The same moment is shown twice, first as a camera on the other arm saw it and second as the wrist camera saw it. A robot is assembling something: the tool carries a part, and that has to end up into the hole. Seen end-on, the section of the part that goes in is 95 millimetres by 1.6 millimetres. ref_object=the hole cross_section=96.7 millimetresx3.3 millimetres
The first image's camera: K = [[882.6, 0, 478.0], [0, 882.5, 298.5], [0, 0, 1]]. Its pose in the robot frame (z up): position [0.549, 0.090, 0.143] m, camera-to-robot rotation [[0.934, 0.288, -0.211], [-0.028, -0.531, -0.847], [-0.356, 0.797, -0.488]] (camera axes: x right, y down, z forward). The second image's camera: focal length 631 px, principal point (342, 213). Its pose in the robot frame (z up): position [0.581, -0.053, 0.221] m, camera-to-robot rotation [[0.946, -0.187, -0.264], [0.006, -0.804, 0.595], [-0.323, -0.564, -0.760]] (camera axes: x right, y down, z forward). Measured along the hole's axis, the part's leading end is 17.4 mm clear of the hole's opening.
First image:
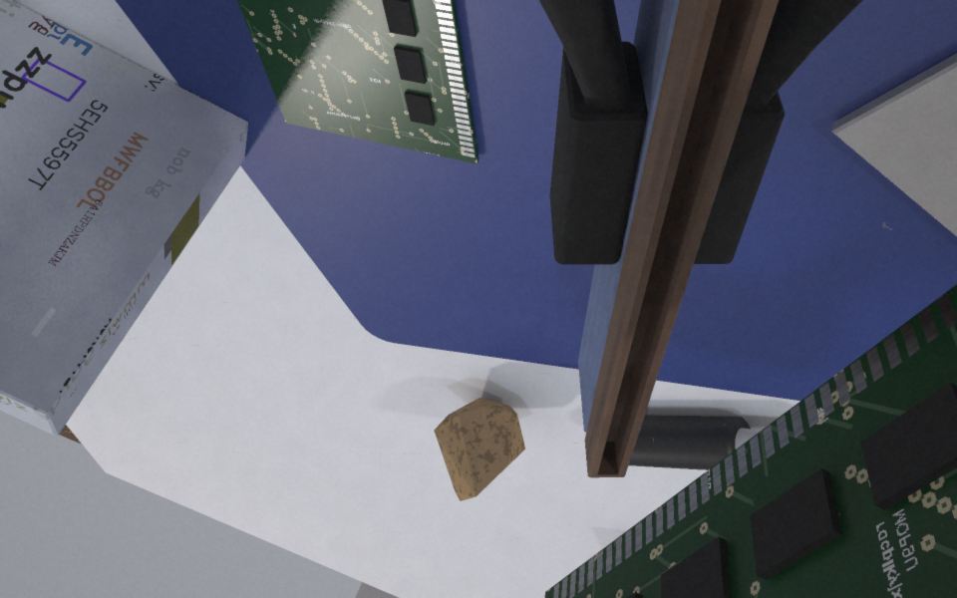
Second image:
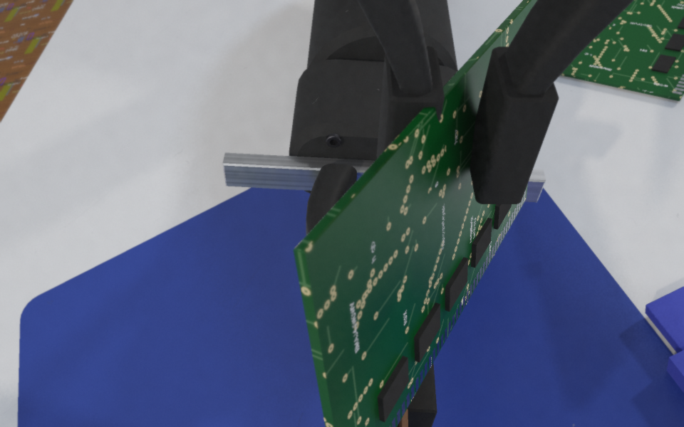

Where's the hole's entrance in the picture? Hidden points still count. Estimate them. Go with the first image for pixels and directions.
(656, 302)
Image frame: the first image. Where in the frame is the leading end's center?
(804, 404)
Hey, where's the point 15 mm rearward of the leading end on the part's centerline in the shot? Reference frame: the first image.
(827, 534)
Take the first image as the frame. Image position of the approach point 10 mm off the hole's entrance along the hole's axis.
(667, 376)
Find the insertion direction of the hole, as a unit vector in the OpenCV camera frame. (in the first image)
[-0.01, -0.81, 0.58]
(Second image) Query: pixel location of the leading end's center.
(454, 319)
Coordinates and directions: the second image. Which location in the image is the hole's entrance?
(393, 381)
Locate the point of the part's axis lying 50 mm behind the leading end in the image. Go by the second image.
(459, 114)
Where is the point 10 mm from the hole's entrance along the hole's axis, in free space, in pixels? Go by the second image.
(398, 361)
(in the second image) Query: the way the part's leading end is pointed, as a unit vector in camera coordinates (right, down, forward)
[0.09, 0.79, 0.61]
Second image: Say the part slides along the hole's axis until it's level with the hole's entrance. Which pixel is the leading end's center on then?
(441, 356)
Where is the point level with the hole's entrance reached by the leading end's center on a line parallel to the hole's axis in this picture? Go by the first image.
(769, 265)
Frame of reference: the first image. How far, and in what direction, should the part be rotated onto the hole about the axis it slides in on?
28 degrees counterclockwise
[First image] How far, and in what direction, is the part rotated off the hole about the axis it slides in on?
28 degrees clockwise
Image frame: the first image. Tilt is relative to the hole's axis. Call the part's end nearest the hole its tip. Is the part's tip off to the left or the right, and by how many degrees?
The right, 4°
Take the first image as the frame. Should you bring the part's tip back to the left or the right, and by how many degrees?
The left, 4°
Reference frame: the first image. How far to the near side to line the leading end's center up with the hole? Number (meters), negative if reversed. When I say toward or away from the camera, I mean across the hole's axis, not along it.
-0.0030
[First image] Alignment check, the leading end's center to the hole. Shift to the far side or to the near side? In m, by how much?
Far side, 0.0030 m
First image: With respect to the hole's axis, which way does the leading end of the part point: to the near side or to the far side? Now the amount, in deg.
Far side, 14°
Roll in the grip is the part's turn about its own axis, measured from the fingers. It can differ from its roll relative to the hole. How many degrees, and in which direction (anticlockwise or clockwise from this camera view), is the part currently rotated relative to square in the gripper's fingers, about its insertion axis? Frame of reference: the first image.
31°, clockwise
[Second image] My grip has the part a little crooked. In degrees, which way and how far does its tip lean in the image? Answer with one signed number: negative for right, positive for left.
-11°
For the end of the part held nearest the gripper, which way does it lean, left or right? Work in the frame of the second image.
left
